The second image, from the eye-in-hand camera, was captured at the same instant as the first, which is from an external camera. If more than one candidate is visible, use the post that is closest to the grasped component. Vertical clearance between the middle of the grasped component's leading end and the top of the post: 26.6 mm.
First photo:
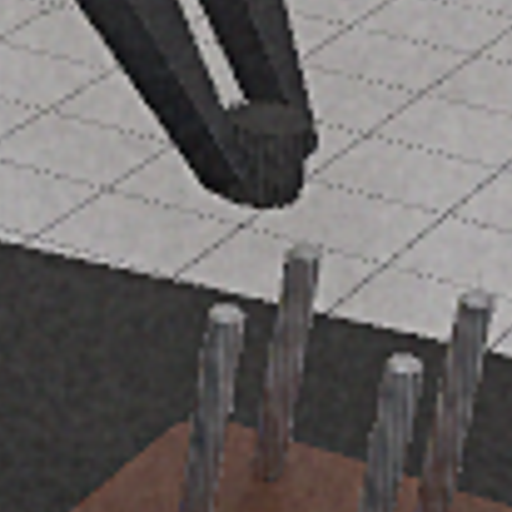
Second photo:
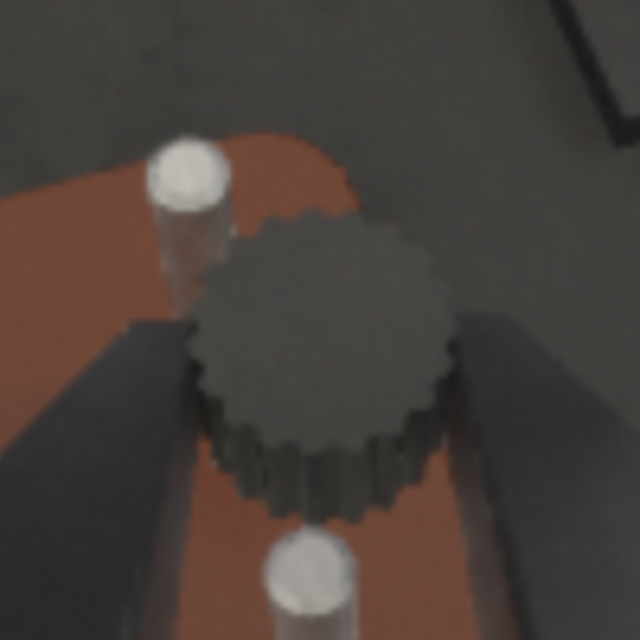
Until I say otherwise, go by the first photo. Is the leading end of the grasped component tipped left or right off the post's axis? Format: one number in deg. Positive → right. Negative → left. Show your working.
Leading end at x=256, y=191
10 mm back along its center line: x=264, y=142
If it were straight, that would be at x=264, y=142
The difference has a component of 0.2 px right
At about 5.18 px/mm, that's 0.2 / 5.18 = 0.0 mm
Its rear end leans asin(0.0 / 10) = 0° that way
Answer: 0
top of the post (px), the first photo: x=227, y=309
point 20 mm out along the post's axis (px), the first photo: x=241, y=216
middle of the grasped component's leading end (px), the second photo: x=323, y=411
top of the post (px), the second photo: x=310, y=568
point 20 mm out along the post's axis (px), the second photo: x=307, y=492
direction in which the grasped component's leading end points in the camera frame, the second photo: [0.01, 0.40, 0.92]
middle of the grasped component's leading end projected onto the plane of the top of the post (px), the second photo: x=325, y=524
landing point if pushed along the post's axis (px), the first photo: x=237, y=317

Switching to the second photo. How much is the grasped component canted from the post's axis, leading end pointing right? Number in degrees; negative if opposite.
0
